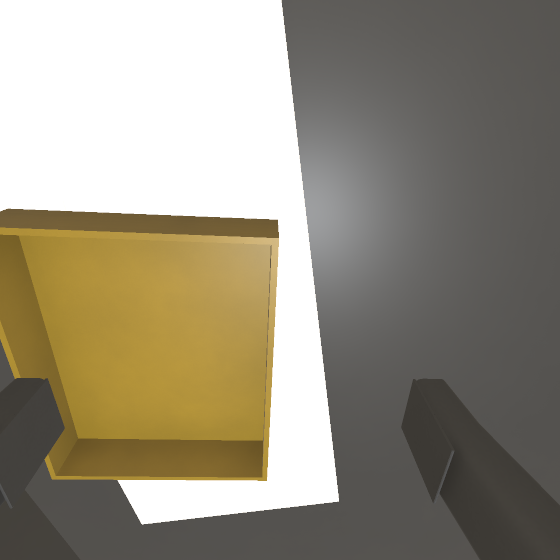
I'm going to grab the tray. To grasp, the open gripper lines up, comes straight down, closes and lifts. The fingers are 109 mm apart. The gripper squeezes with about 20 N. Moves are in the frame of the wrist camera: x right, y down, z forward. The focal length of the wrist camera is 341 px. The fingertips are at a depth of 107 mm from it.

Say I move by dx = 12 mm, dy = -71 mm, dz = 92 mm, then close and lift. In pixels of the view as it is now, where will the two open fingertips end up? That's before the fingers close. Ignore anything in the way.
(181, 222) and (368, 226)

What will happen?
A finger hits the tray on the way in.
